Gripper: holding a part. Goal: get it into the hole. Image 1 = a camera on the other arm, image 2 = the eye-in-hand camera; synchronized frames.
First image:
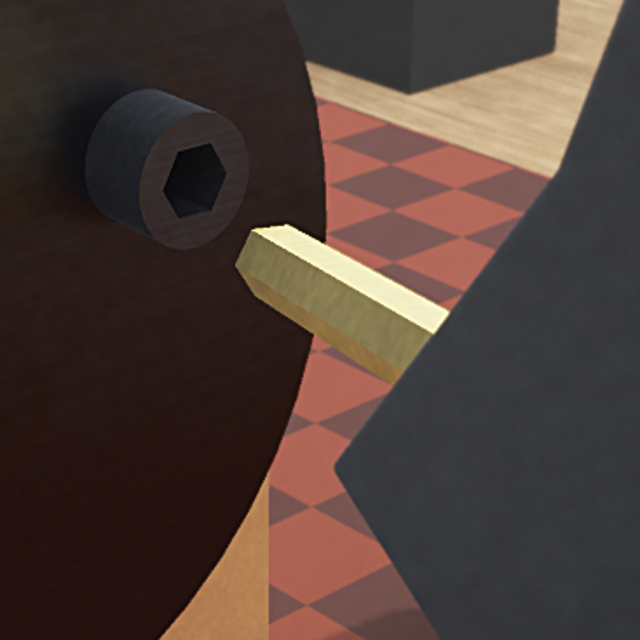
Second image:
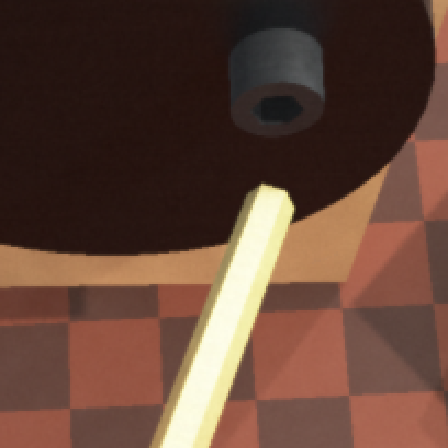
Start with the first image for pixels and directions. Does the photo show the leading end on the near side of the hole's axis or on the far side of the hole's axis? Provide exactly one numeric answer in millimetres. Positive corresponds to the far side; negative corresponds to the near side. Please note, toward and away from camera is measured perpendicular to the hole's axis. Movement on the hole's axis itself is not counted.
1.1

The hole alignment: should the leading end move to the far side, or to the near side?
near side

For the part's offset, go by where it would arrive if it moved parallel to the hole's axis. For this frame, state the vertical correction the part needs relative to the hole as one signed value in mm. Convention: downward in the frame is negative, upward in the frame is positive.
+3.1 mm

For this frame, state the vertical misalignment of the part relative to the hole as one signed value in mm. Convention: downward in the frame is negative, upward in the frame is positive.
-3.1 mm

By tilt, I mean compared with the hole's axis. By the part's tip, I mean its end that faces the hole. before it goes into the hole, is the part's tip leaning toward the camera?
no

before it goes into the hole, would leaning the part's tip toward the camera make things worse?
no

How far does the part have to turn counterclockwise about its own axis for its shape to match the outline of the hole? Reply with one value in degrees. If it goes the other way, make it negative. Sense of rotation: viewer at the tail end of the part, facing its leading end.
2
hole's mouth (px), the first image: (195, 181)
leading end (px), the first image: (269, 259)
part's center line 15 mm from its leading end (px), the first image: (344, 304)
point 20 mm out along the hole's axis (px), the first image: (362, 256)
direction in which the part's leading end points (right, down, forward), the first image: [-0.38, -0.38, 0.84]
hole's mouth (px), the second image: (277, 110)
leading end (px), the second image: (271, 199)
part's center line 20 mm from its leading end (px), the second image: (221, 333)
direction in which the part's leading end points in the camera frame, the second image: [0.33, -0.87, 0.36]
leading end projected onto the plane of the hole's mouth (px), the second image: (269, 125)
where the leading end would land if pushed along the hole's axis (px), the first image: (189, 221)
